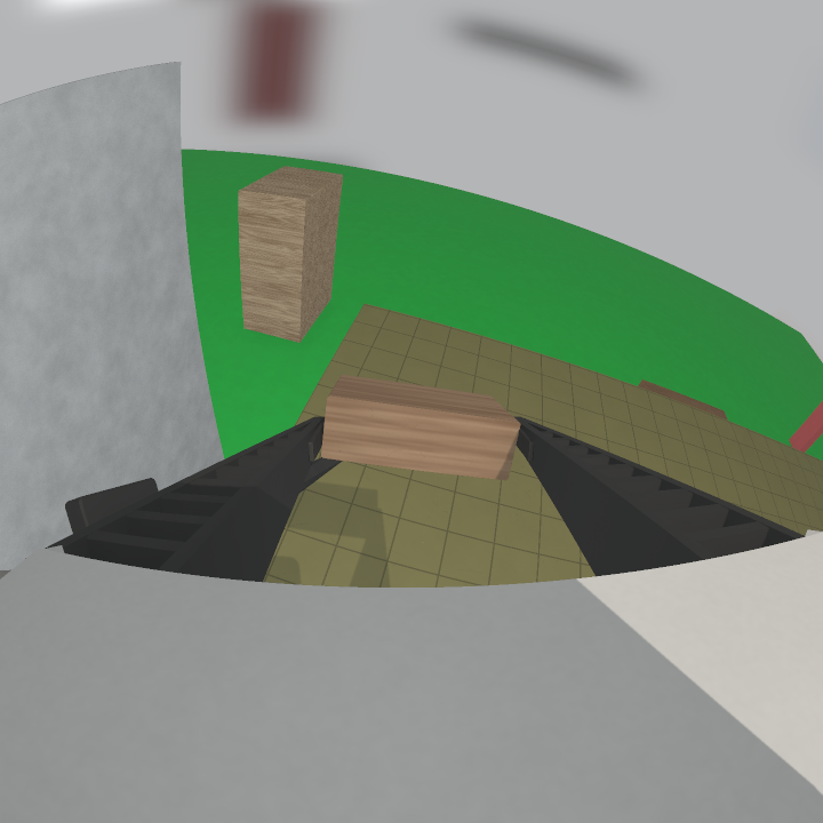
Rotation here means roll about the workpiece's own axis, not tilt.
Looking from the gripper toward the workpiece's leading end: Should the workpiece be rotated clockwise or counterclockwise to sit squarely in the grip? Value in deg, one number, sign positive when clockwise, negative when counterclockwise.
-8
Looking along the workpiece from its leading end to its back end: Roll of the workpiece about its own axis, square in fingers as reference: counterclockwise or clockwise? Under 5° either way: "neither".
Counterclockwise
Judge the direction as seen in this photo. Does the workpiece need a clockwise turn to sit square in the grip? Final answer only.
No
